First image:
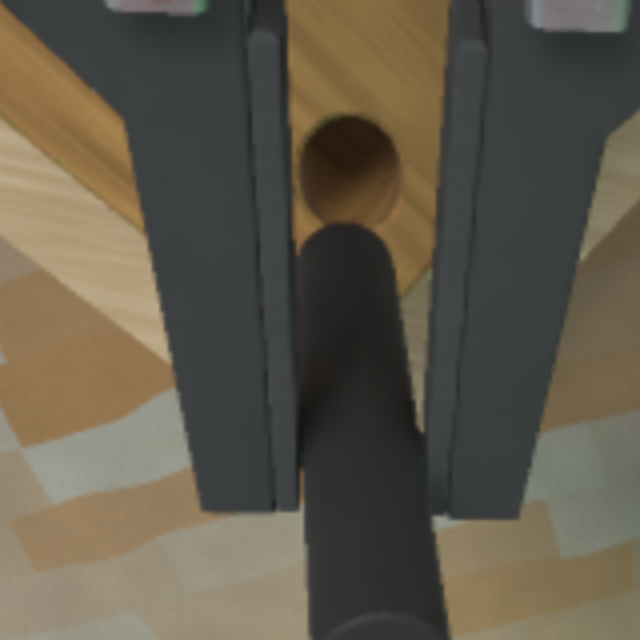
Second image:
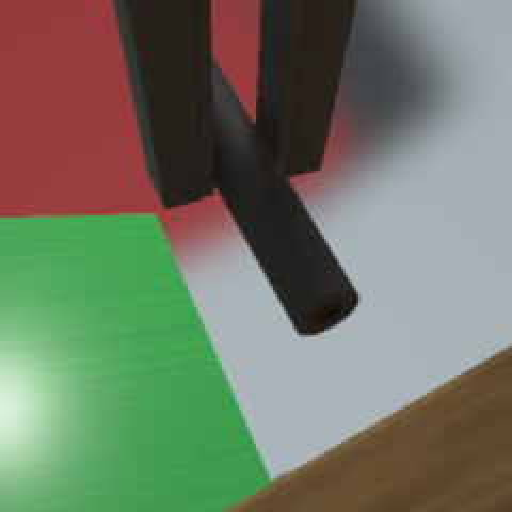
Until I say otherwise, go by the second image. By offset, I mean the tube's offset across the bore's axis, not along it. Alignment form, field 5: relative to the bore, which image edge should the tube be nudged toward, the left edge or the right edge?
Left edge

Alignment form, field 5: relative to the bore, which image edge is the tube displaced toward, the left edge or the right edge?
Right edge

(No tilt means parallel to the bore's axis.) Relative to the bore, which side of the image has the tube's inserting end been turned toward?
Right

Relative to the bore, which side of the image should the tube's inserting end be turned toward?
Left
